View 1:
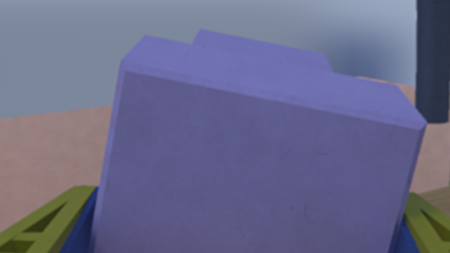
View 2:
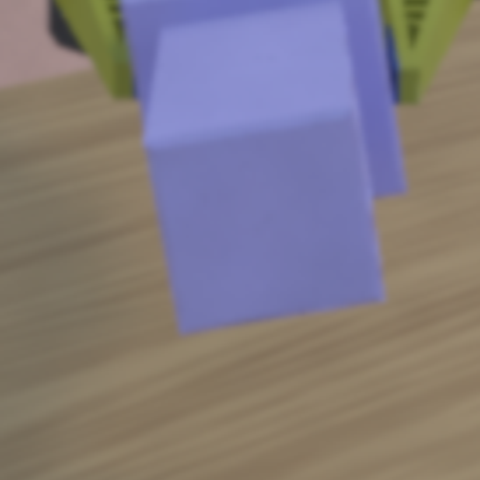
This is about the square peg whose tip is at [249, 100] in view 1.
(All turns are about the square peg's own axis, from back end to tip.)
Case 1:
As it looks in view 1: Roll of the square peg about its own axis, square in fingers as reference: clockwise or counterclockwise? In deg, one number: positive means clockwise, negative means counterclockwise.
10.8
